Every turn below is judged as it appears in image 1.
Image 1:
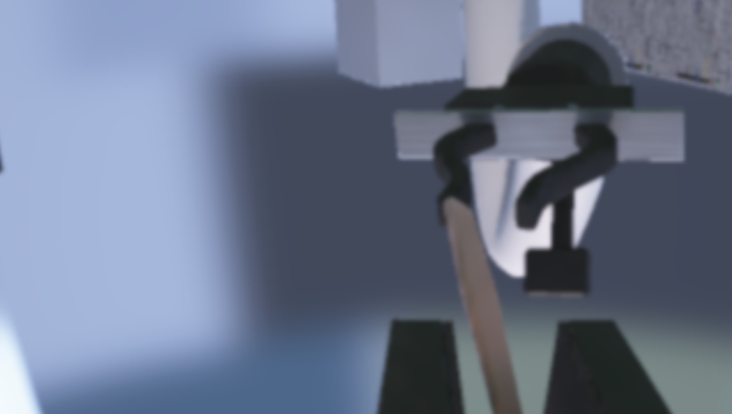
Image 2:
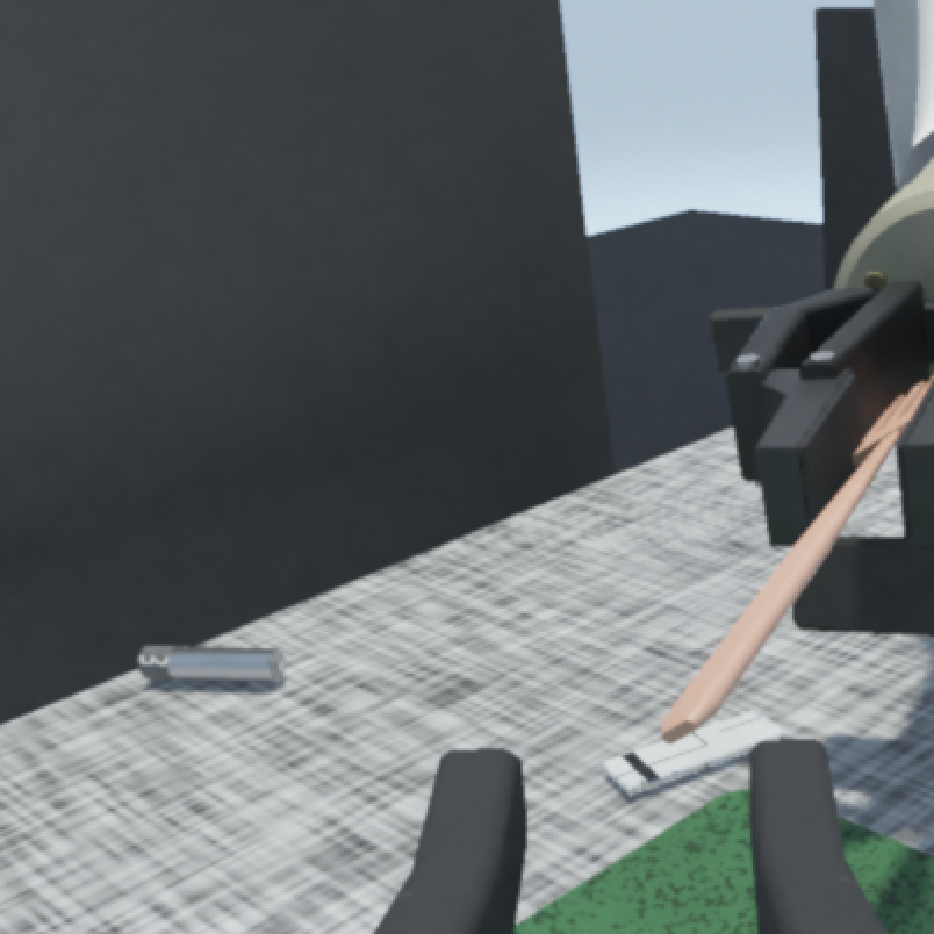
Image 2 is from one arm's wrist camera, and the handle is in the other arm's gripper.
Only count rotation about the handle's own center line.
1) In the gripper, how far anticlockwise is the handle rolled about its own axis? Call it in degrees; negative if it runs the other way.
-30.4
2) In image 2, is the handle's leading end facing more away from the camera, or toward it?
toward
